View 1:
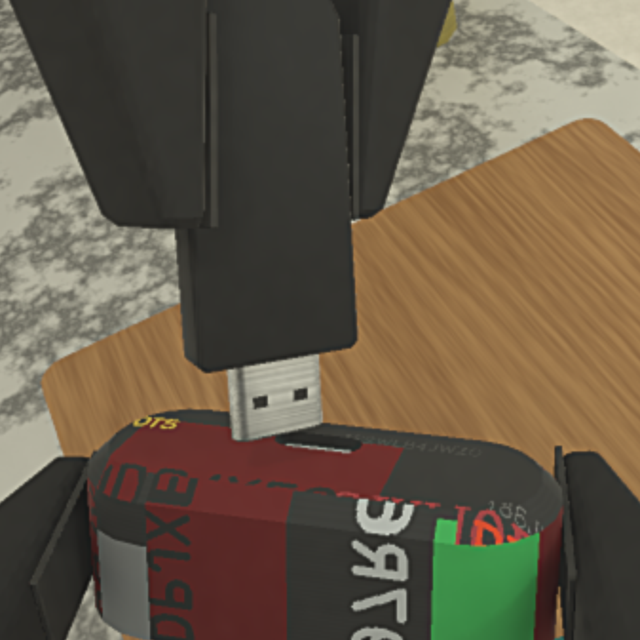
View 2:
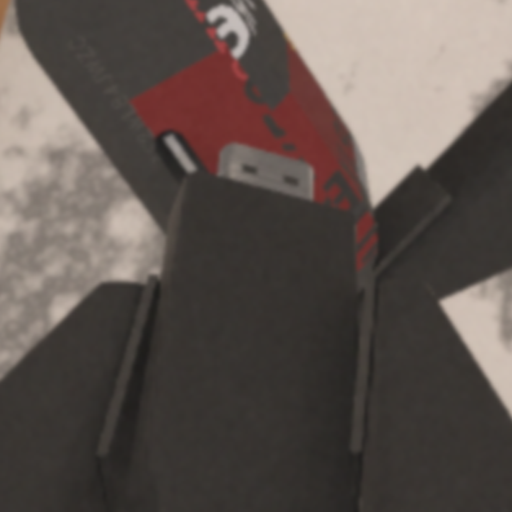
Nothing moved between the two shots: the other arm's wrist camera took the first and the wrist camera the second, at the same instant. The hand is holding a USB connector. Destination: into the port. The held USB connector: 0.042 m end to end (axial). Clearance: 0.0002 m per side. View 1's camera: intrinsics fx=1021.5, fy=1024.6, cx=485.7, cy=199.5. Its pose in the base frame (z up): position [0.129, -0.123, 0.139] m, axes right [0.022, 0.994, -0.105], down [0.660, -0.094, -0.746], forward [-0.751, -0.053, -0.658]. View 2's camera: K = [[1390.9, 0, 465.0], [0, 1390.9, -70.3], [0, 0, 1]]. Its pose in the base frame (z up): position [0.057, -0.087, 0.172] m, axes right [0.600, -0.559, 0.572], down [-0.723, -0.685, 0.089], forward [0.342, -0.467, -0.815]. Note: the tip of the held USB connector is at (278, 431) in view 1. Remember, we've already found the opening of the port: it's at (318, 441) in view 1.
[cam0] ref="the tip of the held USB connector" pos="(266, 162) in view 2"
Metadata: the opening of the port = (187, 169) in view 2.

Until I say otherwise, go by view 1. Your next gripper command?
Tilt the USB connector's back end 3° to the right and 9° toward the viewer, pivoting on its tip. Roll it 40° clockwise, as seen from its back end. Move the USB connector 3.6 mm to the right and 6.6 mm away from the viewer. Then guide it straight in.
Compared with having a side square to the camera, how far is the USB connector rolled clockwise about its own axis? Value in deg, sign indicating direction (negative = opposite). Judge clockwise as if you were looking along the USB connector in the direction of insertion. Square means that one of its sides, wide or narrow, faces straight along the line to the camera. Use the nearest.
-18
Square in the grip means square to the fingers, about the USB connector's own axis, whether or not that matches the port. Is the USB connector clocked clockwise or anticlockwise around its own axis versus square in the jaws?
clockwise
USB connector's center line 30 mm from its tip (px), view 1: (255, 93)
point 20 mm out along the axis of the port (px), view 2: (177, 293)
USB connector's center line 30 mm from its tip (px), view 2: (249, 430)
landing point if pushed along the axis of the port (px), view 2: (266, 138)
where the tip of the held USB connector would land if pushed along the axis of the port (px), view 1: (279, 477)
